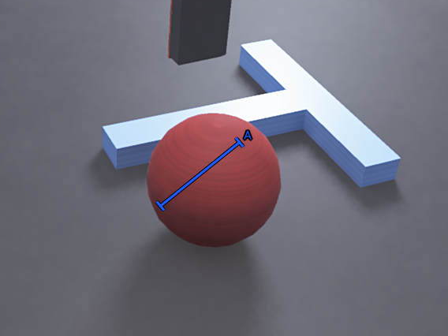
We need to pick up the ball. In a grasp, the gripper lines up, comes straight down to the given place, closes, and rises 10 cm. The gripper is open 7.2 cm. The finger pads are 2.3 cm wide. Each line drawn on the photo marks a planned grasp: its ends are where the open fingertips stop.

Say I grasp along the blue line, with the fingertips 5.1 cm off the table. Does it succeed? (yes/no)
no
